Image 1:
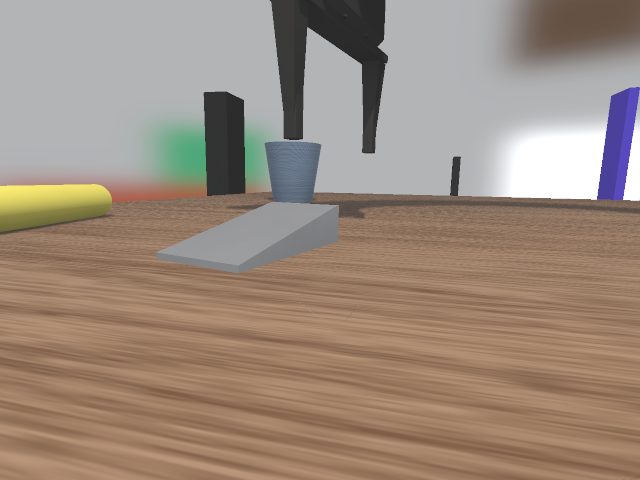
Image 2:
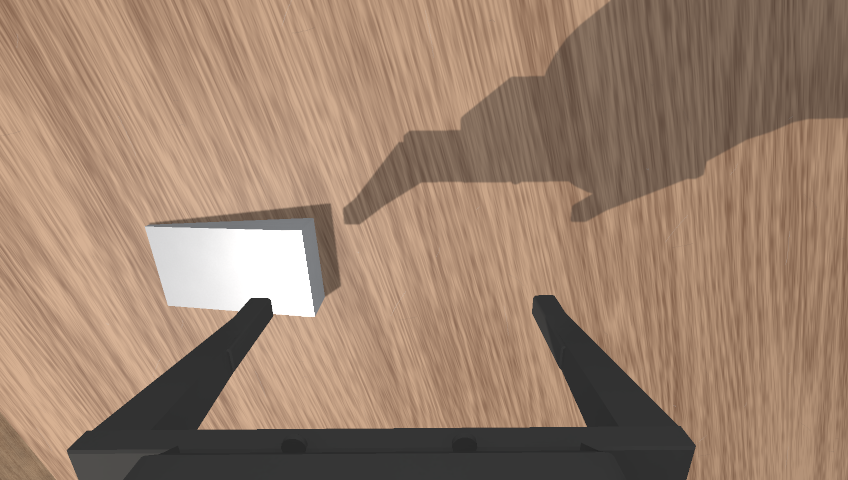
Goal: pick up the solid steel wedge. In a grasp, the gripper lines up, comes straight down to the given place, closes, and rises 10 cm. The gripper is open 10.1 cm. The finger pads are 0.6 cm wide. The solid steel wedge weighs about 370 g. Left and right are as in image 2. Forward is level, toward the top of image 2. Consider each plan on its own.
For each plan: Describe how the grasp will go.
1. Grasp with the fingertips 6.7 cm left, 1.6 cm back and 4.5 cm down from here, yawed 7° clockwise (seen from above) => It slips out of the fingers as they lift.
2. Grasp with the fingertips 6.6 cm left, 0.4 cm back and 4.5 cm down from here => It slips out of the fingers as they lift.
